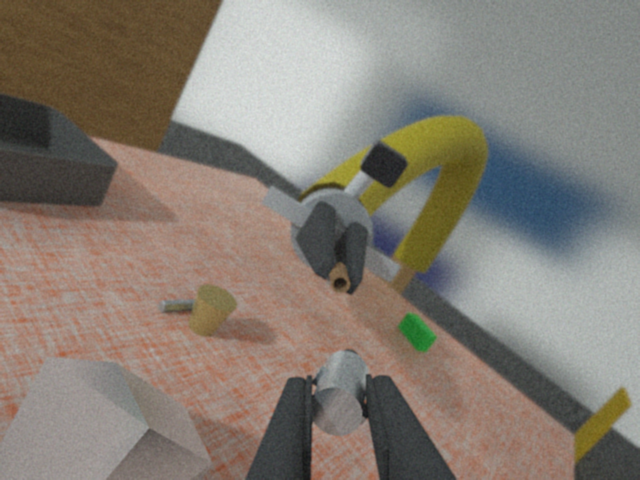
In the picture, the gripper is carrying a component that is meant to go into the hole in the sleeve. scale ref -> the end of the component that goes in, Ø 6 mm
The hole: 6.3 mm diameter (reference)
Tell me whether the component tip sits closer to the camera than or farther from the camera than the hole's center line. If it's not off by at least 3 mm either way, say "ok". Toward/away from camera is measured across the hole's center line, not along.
farther
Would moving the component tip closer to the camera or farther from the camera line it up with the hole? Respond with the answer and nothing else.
closer
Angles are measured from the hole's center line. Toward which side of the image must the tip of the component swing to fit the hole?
Left
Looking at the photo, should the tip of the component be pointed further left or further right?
It should be pointed further left.
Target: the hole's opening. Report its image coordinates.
(340, 284)
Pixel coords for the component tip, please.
(349, 356)
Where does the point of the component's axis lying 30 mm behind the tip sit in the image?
(335, 410)
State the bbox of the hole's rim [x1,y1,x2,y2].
[333, 277, 347, 290]
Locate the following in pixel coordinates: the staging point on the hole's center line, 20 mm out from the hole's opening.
(342, 298)
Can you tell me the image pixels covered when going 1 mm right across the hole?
2.2
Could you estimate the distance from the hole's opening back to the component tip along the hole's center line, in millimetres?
55.1 mm
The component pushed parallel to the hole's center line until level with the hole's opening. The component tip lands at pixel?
(341, 301)
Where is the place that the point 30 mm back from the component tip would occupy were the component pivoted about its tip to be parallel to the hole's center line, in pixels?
(358, 411)
